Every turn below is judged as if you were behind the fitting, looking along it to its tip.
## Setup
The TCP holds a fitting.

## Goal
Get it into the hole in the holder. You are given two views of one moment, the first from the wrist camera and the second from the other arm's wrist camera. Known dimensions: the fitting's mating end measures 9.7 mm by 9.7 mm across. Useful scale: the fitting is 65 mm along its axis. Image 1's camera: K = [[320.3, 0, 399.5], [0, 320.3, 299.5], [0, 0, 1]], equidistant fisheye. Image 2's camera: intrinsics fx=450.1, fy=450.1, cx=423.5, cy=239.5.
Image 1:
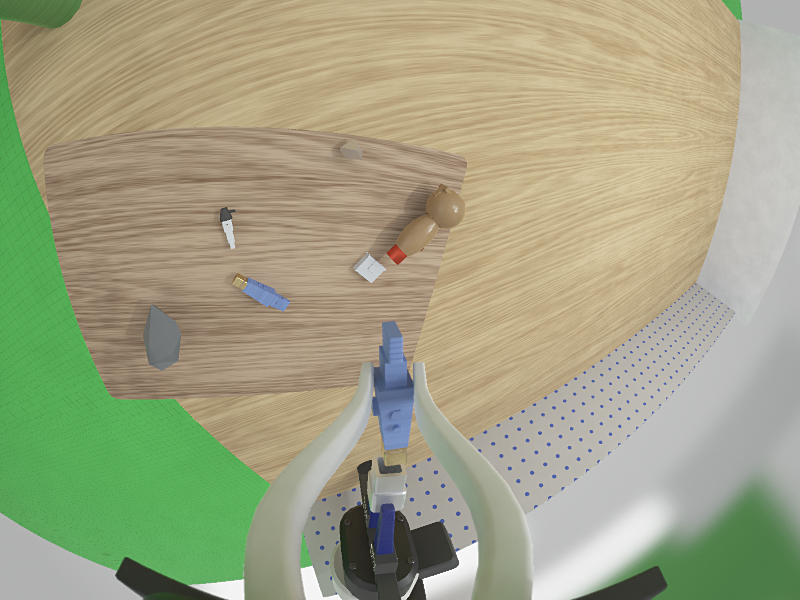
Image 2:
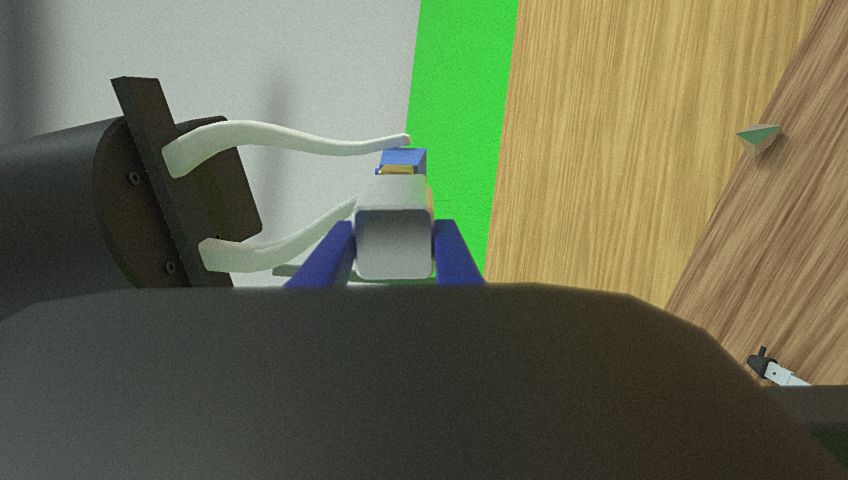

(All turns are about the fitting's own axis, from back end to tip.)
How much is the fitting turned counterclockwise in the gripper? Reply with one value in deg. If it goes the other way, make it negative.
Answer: 12
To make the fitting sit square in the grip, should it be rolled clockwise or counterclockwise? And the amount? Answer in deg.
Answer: Clockwise, 12°
